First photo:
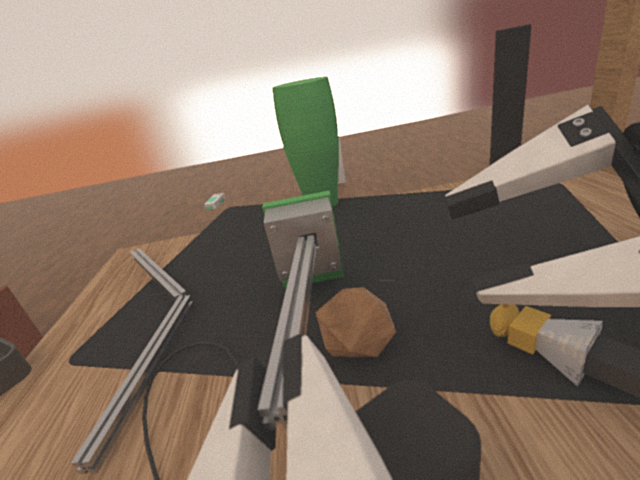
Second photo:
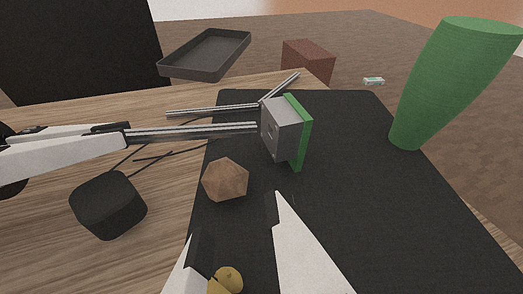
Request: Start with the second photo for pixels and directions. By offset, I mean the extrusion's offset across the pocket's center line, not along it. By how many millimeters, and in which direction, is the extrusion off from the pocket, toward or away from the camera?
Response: 4 mm toward the camera

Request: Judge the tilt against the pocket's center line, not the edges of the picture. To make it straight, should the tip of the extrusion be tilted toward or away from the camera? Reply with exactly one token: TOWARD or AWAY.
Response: AWAY

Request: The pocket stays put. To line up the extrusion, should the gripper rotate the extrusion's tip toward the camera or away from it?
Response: Rotate the tip 2° away from the camera.

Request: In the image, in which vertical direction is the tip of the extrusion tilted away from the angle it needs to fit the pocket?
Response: Down

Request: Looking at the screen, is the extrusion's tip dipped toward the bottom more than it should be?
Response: Yes

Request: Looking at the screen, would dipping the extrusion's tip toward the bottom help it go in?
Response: No

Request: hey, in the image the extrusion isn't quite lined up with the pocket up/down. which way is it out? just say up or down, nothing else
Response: up

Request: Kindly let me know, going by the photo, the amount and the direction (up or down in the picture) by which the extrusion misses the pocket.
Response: Up, 6 mm

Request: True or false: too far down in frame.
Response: False
